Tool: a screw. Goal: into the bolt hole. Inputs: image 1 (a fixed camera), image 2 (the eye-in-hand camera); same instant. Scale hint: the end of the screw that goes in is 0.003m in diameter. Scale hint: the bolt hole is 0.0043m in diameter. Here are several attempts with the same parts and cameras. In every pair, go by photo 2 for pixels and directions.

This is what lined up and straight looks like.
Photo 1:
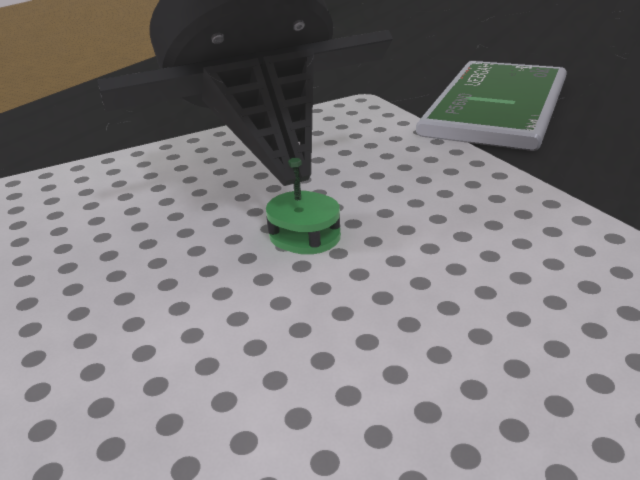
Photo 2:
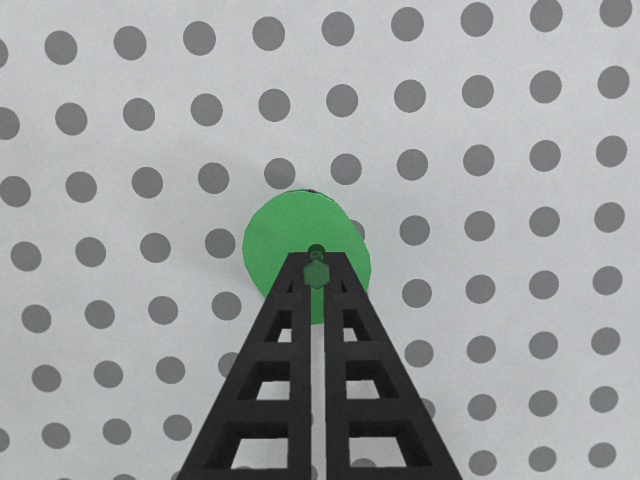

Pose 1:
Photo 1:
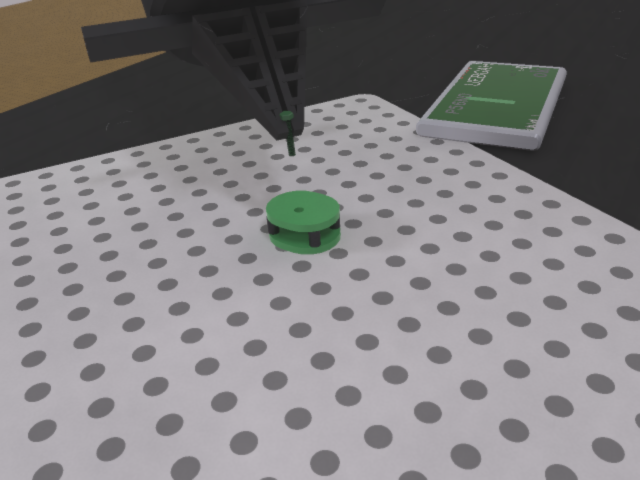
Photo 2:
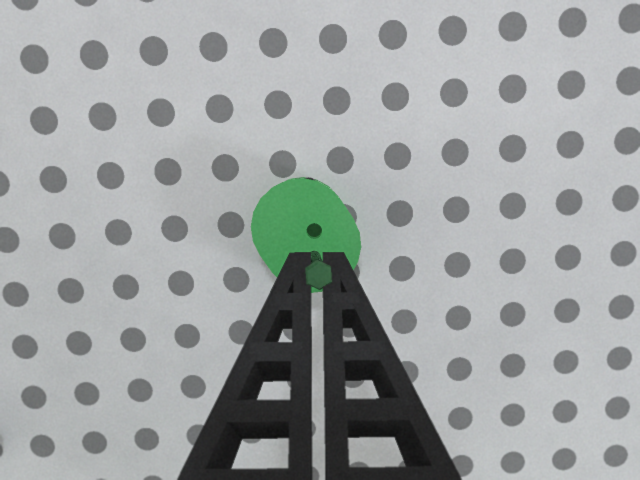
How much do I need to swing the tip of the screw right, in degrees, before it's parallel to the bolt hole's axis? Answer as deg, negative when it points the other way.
+3

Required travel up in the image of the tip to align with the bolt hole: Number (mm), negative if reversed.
+2.3
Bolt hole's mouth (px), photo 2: (314, 231)
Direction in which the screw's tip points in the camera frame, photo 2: [-0.06, -0.16, 0.98]
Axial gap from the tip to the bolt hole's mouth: 24.5 mm

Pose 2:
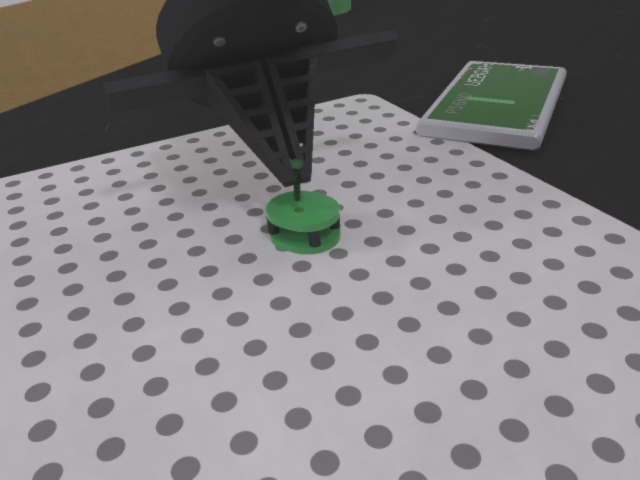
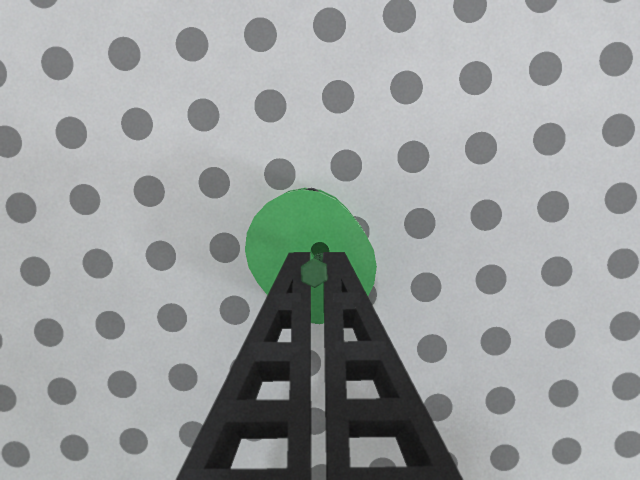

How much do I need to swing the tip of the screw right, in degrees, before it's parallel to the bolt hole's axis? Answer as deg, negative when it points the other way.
-3

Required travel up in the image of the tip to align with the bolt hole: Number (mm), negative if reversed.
+1.1
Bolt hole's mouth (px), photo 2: (319, 251)
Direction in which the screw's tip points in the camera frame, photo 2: [0.07, -0.11, 0.99]
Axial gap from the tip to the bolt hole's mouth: 4.2 mm
